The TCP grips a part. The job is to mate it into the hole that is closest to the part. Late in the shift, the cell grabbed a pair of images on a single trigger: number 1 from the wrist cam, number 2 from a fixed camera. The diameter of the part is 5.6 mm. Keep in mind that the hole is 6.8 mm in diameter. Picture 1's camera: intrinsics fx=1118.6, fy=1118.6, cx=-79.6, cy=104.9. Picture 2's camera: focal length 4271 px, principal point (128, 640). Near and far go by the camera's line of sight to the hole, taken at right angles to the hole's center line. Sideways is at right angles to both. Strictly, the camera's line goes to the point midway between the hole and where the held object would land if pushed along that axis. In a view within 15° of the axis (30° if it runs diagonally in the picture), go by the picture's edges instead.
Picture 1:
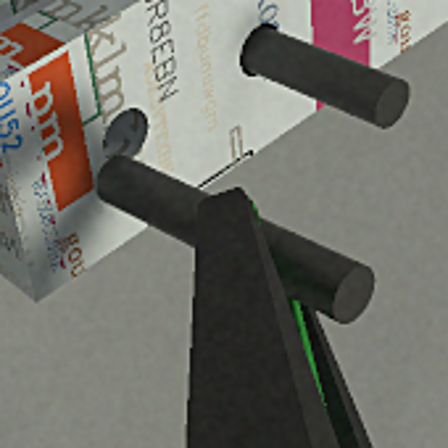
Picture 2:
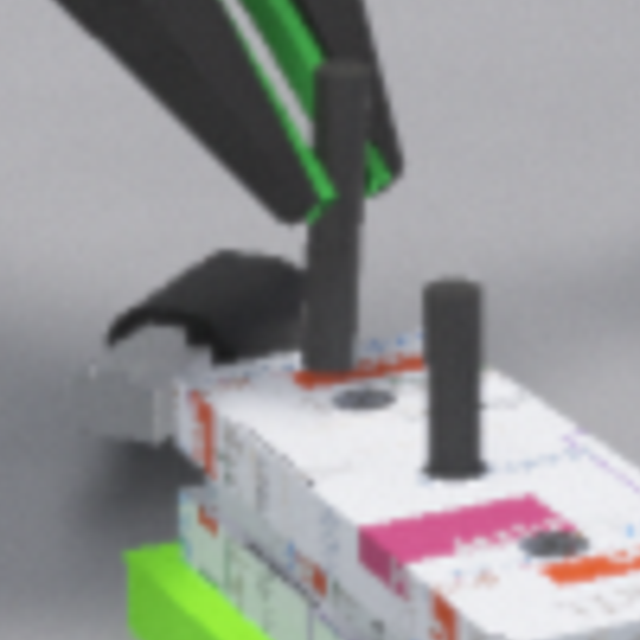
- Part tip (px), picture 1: (115, 178)
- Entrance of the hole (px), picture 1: (125, 136)
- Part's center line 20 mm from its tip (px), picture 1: (256, 247)
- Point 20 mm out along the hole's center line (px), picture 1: (263, 211)
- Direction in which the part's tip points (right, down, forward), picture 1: [-0.54, -0.28, 0.79]
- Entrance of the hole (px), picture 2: (364, 400)
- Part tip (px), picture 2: (327, 366)
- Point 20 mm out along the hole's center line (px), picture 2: (359, 210)
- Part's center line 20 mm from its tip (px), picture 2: (337, 176)
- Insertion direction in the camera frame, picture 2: [0.05, 0.92, 0.40]
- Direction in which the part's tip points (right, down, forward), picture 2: [-0.03, 0.92, 0.40]
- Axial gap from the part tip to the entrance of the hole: 3 mm
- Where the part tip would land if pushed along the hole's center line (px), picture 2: (327, 390)
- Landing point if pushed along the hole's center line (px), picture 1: (99, 169)
